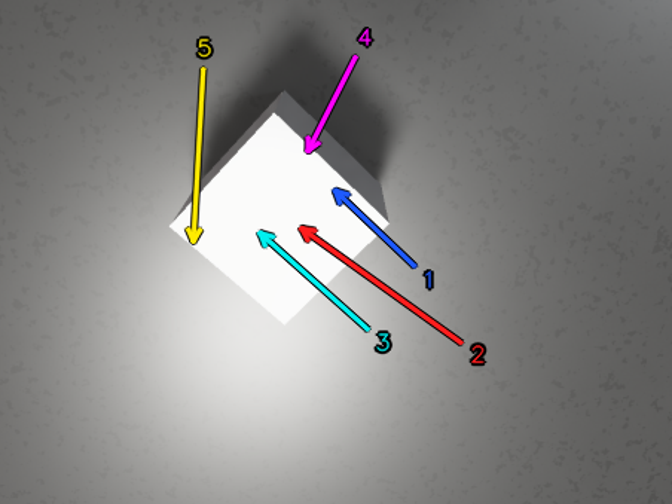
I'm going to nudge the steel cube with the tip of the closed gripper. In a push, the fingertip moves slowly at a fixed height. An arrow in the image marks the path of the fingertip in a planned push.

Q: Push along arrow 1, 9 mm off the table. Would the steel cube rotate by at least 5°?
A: Yes
